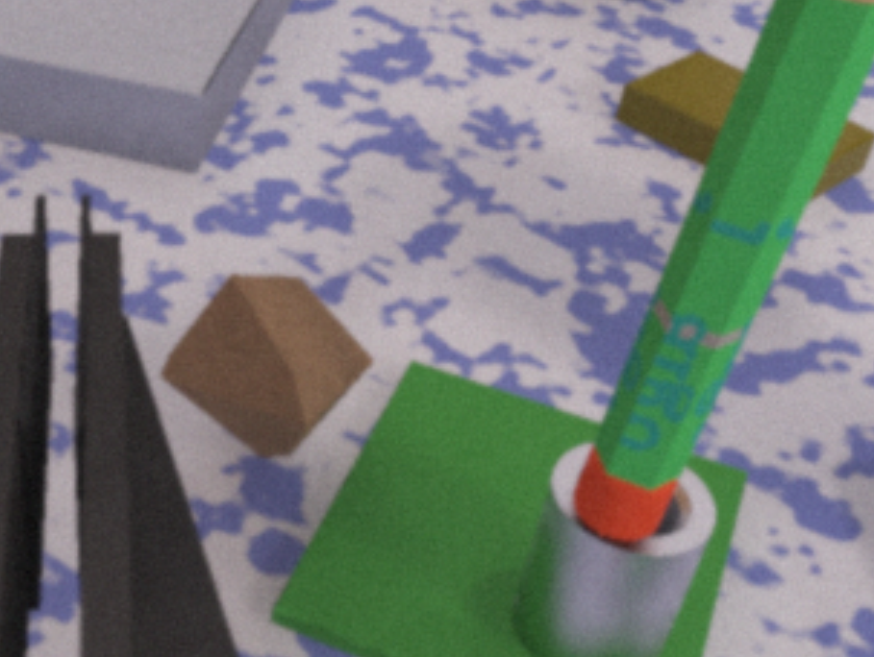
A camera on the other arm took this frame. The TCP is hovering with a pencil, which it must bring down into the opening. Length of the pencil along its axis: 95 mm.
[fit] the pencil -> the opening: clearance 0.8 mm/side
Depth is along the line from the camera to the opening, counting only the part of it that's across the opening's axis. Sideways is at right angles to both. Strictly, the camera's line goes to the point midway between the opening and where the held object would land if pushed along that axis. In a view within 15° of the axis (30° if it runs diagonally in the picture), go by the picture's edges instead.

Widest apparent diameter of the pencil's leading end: 74 px
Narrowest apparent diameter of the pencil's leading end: 44 px
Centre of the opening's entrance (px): (633, 495)
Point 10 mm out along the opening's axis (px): (653, 439)
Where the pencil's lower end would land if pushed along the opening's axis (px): (610, 520)
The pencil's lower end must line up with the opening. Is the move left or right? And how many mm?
Right, 2 mm
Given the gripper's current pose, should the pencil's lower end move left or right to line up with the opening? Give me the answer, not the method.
Right
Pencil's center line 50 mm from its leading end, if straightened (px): (729, 182)
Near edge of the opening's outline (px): (622, 526)
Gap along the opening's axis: 1 mm
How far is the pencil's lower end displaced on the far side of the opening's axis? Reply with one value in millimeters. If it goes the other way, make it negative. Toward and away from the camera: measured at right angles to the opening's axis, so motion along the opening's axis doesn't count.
-6
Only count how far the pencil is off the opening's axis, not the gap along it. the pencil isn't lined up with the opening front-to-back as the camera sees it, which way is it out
forward, toward the camera
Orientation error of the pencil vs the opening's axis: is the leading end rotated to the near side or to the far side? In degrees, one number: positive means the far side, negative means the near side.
-3
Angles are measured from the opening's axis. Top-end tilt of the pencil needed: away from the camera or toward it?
The top end needs tilting 3° toward the camera.
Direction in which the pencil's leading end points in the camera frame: [-0.11, 0.78, 0.61]
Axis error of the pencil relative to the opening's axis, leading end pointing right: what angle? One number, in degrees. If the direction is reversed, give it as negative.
-3
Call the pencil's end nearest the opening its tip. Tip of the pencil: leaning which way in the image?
Left
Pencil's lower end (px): (612, 514)
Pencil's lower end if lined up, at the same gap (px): (635, 489)
